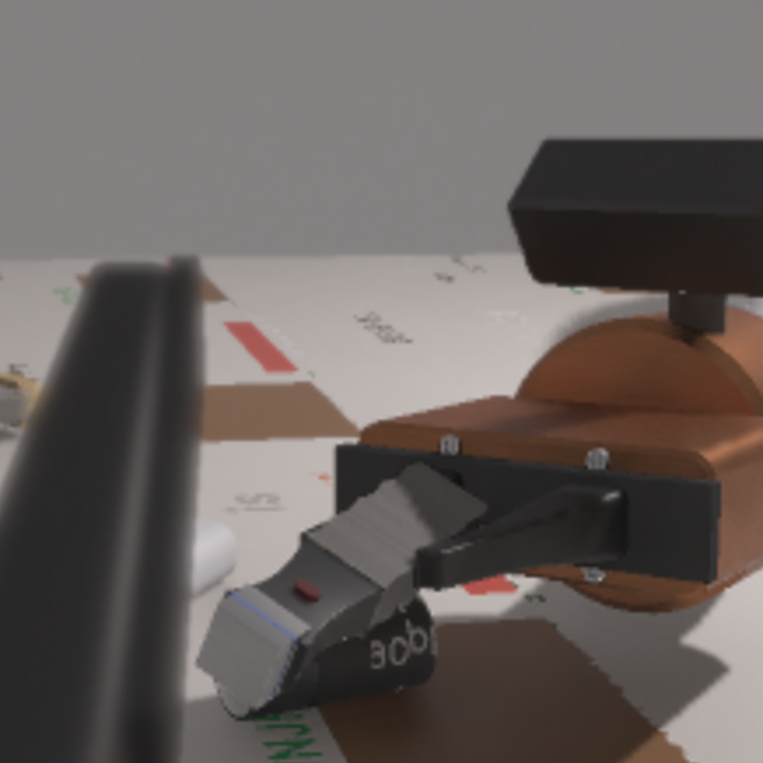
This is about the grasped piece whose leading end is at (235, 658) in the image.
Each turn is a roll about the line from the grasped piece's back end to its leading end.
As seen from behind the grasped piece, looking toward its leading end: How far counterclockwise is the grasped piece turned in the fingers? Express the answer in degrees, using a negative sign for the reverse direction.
28

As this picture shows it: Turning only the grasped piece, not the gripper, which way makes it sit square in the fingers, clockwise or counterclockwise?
counterclockwise

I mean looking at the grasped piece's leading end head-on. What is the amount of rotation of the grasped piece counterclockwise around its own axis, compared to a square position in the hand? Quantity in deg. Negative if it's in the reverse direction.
-28

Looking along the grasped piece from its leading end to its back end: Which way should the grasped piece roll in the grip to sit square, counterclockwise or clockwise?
counterclockwise

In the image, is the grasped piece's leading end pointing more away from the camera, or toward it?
toward
